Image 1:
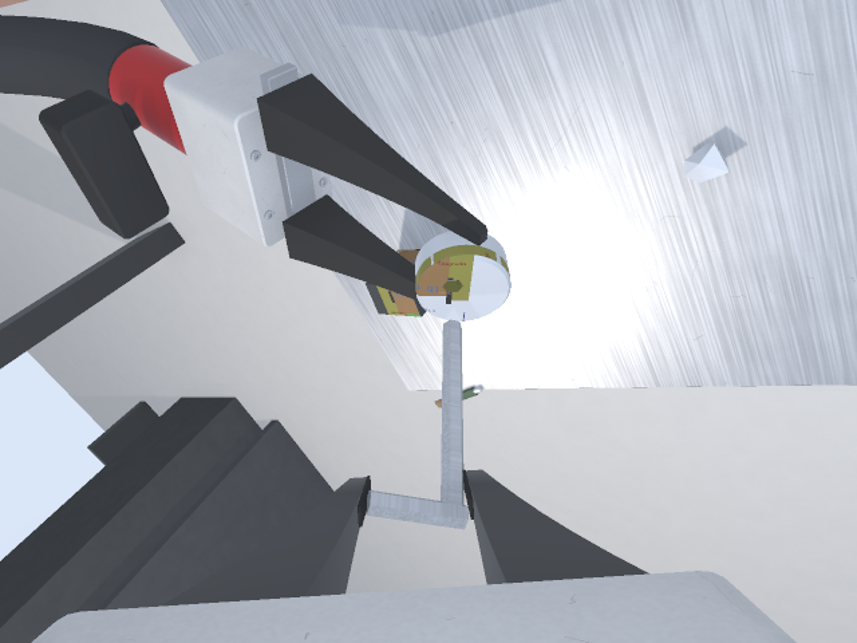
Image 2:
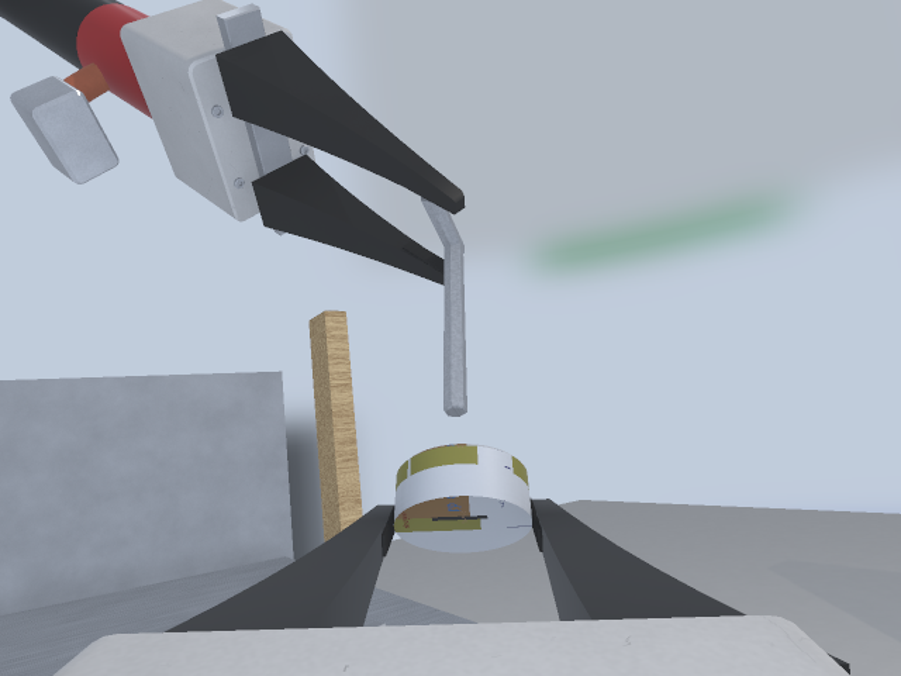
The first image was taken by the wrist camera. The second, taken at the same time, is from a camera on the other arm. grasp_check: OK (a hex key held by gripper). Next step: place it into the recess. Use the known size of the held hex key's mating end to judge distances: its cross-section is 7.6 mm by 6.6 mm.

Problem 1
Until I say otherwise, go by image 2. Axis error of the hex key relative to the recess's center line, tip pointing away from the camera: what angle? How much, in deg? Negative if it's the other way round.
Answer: 4
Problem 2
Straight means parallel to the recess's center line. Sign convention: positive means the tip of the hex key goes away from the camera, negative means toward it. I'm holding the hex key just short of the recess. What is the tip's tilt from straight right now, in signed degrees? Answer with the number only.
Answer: 4
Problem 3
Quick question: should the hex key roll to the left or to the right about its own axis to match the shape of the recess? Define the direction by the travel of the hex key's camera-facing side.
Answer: right
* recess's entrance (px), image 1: (453, 286)
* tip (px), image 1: (452, 324)
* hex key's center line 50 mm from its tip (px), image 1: (452, 443)
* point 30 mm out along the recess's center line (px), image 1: (458, 345)
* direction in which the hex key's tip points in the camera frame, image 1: [0.03, -0.76, 0.64]
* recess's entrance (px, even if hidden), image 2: (450, 468)
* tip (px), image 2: (455, 412)
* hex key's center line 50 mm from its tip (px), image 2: (454, 291)
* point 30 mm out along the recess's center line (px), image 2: (449, 385)
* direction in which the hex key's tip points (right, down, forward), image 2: [0.00, 0.80, -0.60]
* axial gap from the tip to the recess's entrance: 18.4 mm
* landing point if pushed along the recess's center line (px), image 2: (456, 465)
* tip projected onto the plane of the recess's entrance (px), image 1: (449, 290)
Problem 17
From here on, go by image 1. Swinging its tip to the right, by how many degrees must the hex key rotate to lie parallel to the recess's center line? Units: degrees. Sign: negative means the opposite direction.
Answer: -4
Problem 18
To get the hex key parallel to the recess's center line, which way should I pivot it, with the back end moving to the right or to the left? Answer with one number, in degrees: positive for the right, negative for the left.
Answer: 4
